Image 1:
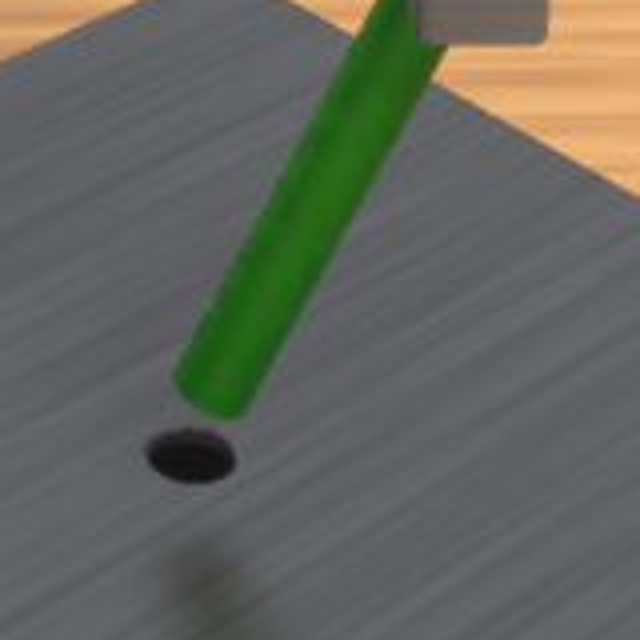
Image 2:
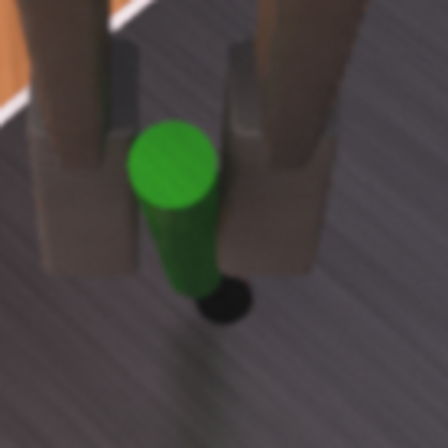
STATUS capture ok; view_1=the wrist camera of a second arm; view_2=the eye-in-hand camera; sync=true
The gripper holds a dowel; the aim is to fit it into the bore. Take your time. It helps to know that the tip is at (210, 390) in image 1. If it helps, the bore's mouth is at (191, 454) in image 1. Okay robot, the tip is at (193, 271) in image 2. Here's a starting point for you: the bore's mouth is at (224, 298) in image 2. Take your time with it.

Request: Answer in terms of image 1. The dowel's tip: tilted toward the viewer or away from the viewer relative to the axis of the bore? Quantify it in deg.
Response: Toward, 3 degrees
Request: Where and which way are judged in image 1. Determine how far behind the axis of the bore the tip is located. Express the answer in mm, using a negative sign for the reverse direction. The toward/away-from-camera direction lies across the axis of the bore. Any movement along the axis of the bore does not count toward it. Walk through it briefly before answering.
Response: Image 1: tip at (210, 390), bore at (191, 454)
Image 2: tip at (193, 271), bore at (224, 298)
Let g be the gap along the axis, d the offset away from image 1's camera, and s the offset to the right in image 1
s ≈ 1.2 mm
In image 1 it looks 5.7 mm out along the axis: 0.79 g + 0.61 d = 5.7
In image 2 it looks -3.8 mm across the axis (right is positive): 0.99 d - 0.13 s = -3.8
Solving: g = 10.1 mm, d = -3.7 mm
Final answer: -3.7
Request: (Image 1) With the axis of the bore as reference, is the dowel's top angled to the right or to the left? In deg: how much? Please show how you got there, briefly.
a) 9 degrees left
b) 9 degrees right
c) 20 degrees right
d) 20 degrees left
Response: Tip at (210, 390)
30 mm back along its center line: (354, 128)
If it were straight, that would be at (236, 107)
The difference has a component of 120.4 px to the right
At about 11.54 px/mm, that's 120.4 / 11.54 = 10.4 mm
Its top leans asin(10.4 / 30) = 20° that way, so its tip points to the left
Final answer: c
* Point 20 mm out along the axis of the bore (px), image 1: (207, 274)
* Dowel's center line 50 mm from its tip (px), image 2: (181, 209)
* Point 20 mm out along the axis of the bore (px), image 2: (219, 228)
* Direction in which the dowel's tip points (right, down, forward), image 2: [0.06, 0.06, 1.00]
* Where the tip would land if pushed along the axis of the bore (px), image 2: (197, 304)
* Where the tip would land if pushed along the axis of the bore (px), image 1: (201, 481)
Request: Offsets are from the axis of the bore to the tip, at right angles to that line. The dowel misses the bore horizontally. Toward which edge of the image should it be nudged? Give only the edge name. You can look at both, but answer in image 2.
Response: right
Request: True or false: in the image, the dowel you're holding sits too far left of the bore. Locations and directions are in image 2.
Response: True
